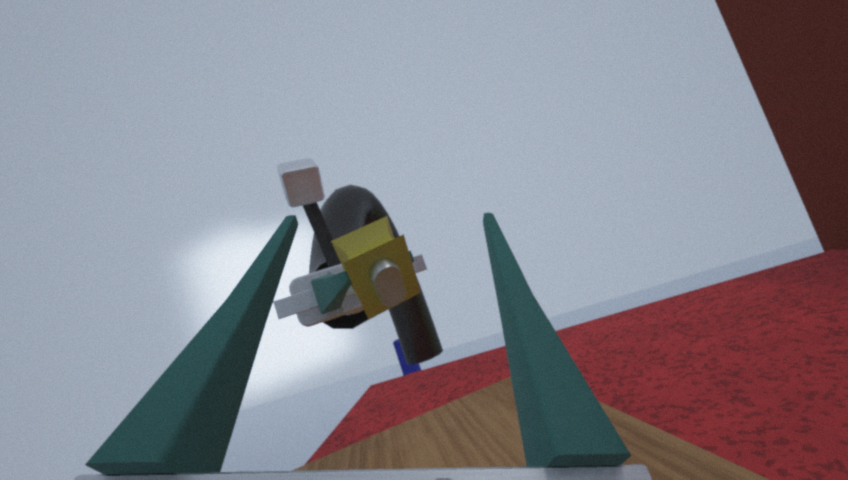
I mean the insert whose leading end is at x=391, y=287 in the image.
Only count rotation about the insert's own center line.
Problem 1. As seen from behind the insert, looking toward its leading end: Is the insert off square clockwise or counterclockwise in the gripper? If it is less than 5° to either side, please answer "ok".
Clockwise
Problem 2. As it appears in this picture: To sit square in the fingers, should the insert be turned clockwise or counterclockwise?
Clockwise
